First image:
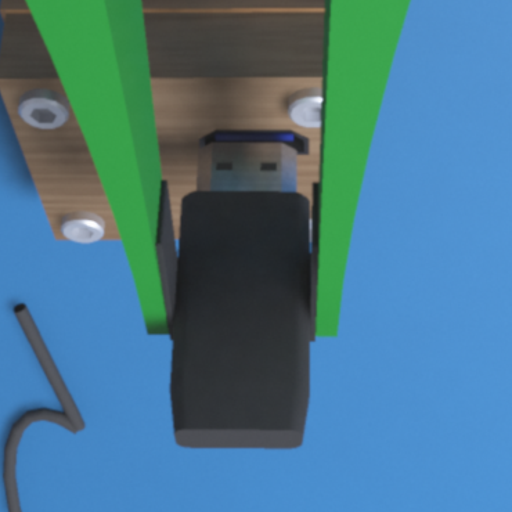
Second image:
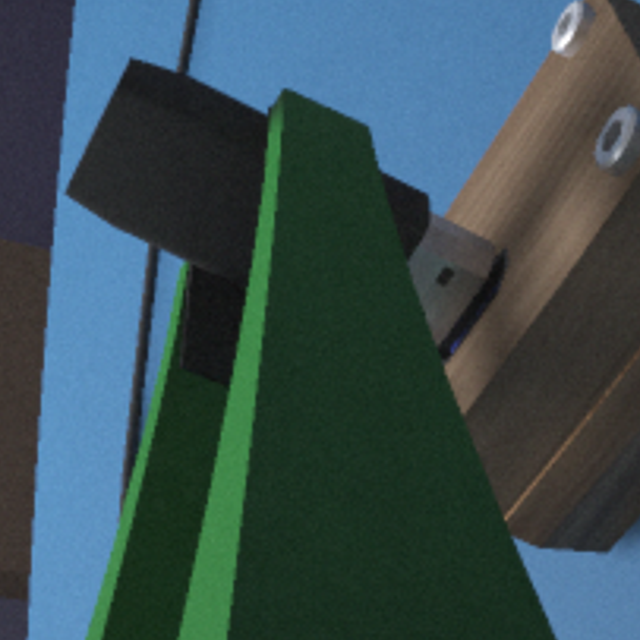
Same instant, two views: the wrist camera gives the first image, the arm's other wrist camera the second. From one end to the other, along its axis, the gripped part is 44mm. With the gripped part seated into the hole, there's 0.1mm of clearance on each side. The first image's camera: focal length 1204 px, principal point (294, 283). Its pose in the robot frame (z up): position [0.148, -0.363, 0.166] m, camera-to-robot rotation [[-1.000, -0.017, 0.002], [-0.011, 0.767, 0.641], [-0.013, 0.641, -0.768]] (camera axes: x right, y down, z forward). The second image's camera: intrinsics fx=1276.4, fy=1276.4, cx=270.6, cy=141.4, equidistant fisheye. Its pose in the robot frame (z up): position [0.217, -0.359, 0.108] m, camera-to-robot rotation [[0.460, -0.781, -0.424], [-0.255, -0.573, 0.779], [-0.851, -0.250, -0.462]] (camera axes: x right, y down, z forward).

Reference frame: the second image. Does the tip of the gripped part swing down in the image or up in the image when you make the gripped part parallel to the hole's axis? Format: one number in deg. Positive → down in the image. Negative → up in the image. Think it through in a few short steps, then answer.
Tip at (463, 302)
30 mm back along its center line: (216, 184)
If it were straight, that would be at (216, 184)
The difference has a component of 0.0 px up in the image
At about 9.58 px/mm, that's 0.0 / 9.58 = 0.0 mm
Its rear end leans asin(0.0 / 30) = 0° that way
Answer: 0

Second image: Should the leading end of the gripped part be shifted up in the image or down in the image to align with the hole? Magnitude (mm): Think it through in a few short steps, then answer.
Tip at (463, 302), hole at (470, 313)
Gap along the axis ≈ 1.5 mm
Pushed straight in, it lands at (474, 307)
Its miss has a component of 6.9 px up in the image
Scale that way ≈ 9.13 px/mm
Offset = 6.9 / 9.13 = 0.8 mm
Answer: Down, 0.8 mm

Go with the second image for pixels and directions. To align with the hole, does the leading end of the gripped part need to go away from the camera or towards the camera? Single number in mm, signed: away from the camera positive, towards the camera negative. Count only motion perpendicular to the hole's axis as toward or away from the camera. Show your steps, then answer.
The second image: tip at (463, 302), hole at (470, 313)
The first image: tip at (247, 150), hole at (254, 142)
Let g be the gap along the axis, d the offset away from the second image's camera, and s the offset downward in the second image
s ≈ -0.8 mm
In the second image it looks 1.3 mm out along the axis: 0.94 g + 0.33 d = 1.3
In the first image it looks -0.9 mm across the axis (right is positive): 0.51 d + 0.86 s = -0.9
Solving: g = 1.5 mm, d = -0.4 mm
Answer: 0.4
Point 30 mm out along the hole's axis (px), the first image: (249, 329)
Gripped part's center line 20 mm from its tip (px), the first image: (243, 273)
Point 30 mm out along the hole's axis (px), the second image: (225, 196)
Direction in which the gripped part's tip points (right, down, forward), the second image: [0.89, 0.44, 0.14]
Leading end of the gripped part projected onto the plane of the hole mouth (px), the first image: (247, 141)

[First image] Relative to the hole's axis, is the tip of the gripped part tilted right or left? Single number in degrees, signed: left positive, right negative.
0
